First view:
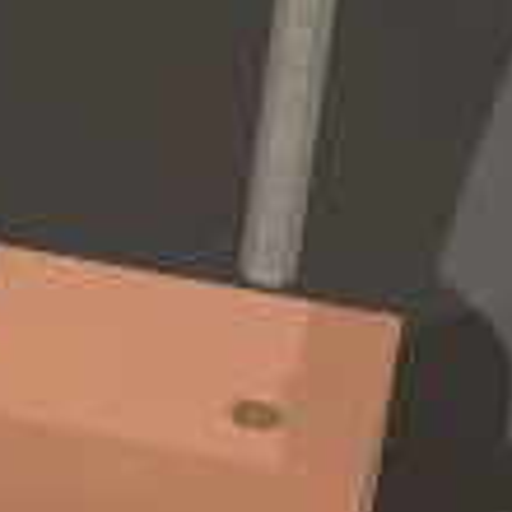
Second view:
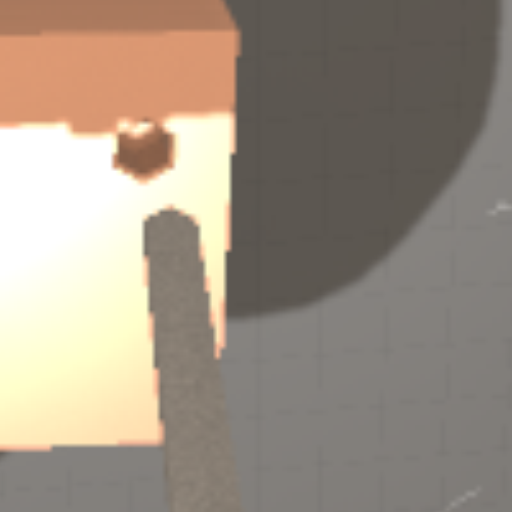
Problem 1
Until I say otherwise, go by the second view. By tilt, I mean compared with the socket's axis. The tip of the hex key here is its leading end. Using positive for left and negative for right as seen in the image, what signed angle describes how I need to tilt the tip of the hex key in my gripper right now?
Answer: 5°
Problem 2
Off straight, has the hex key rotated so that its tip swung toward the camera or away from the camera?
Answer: Away from the camera
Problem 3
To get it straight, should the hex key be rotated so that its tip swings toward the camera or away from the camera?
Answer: Toward the camera
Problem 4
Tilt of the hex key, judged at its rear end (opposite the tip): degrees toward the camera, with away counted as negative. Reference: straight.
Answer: 2°
